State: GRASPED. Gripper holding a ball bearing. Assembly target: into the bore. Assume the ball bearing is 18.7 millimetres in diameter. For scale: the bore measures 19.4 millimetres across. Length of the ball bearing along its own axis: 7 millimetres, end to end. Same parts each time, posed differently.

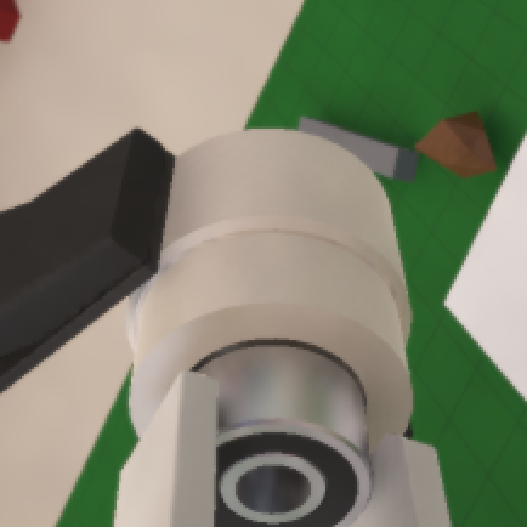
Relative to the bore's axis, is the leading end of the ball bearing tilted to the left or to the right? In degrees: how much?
0 deg
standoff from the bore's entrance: 0.5 mm

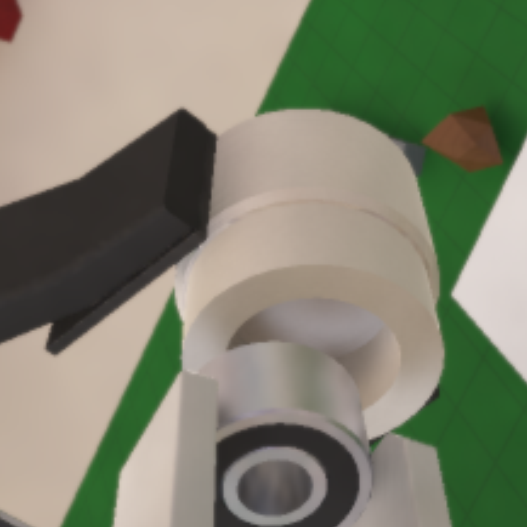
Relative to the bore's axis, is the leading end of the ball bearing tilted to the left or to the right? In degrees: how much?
left, 3 deg
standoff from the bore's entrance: 7.4 mm

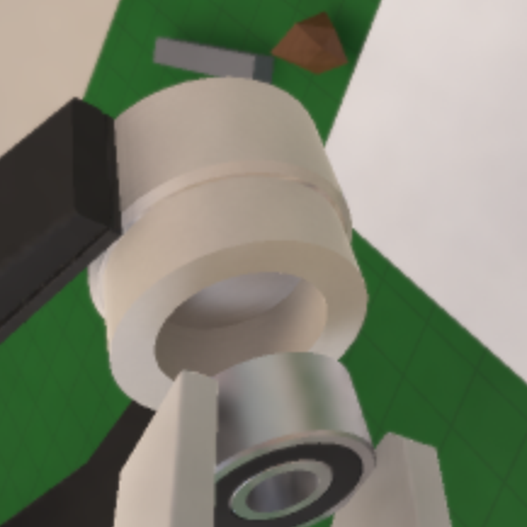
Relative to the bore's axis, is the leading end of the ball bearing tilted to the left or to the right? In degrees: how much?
0 deg
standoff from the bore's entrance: 8.4 mm

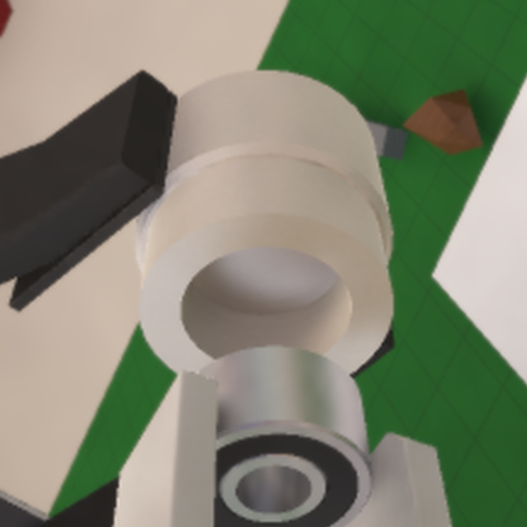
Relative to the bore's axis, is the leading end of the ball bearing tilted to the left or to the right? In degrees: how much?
left, 1 deg
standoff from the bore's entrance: 11.4 mm

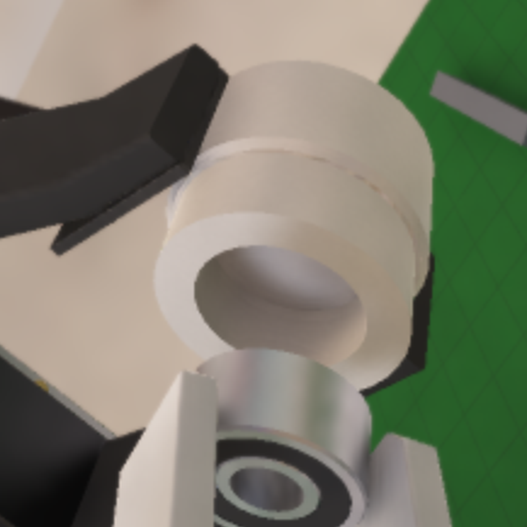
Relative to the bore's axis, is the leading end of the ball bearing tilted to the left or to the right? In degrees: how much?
left, 3 deg
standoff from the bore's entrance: 9.5 mm

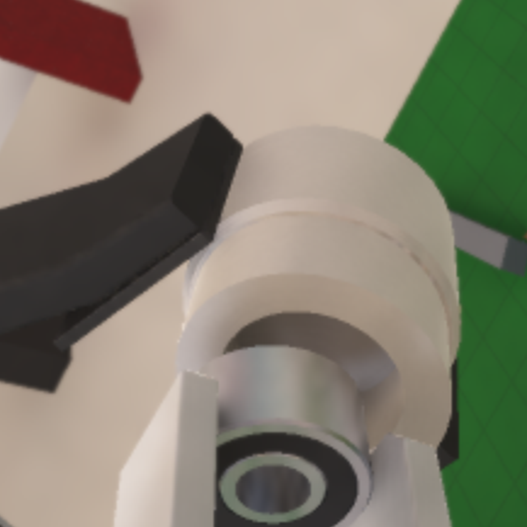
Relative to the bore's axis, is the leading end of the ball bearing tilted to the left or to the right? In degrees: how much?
left, 10 deg
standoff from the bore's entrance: 3.4 mm

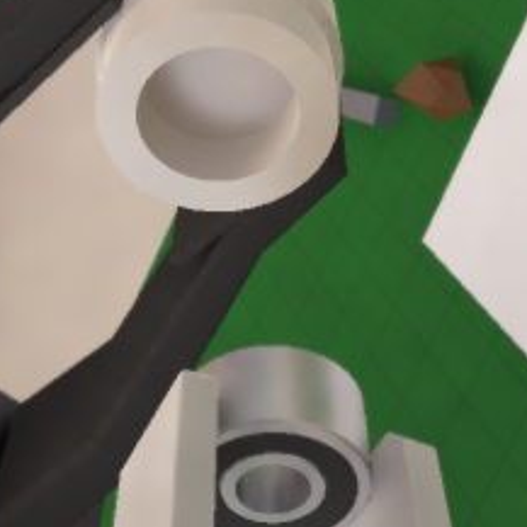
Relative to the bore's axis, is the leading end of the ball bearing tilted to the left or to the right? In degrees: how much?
0 deg
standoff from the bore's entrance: 23.1 mm

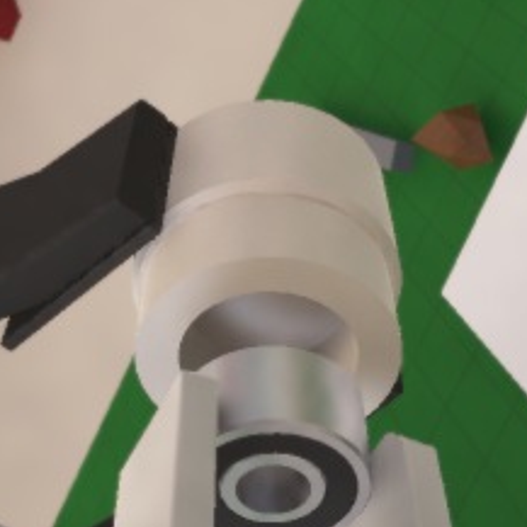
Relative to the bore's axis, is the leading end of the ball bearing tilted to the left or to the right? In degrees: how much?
0 deg
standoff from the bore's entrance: 6.1 mm
